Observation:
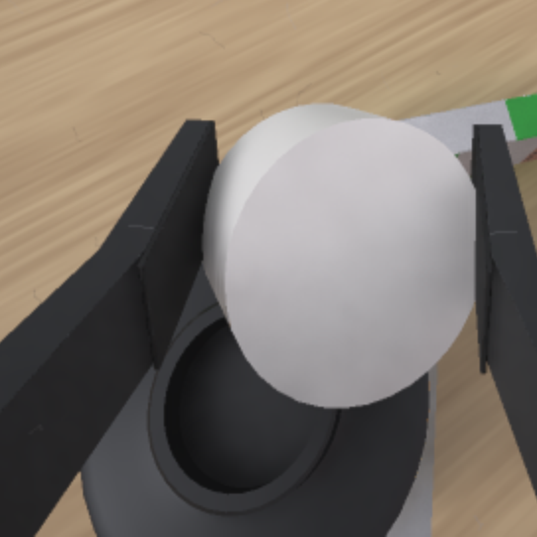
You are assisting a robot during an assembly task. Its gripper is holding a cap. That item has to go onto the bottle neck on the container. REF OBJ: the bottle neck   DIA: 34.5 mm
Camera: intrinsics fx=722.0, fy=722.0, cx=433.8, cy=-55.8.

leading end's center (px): [314, 216]
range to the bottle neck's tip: 15.9 cm
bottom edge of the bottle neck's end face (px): [229, 511]
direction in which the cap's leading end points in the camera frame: [-0.42, 0.11, 0.90]

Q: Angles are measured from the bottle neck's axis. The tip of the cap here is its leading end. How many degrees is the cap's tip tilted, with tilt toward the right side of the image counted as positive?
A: -24°

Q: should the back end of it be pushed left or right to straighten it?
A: left

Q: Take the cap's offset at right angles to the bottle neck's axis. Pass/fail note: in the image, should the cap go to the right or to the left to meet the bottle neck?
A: To the left

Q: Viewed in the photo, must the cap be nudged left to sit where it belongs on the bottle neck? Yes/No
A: Yes
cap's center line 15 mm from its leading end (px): [340, 237]
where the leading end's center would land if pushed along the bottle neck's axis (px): [326, 237]

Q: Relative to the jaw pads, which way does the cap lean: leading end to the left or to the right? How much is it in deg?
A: 24° left
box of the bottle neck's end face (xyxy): [150, 296, 334, 511]
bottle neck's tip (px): [243, 396]

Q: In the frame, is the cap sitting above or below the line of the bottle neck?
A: Above

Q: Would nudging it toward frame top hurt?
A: Yes

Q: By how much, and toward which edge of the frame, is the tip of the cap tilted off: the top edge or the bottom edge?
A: 22° toward the top edge

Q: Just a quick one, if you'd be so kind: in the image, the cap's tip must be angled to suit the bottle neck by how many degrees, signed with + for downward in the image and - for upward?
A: +22°
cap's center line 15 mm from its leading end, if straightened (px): [303, 197]
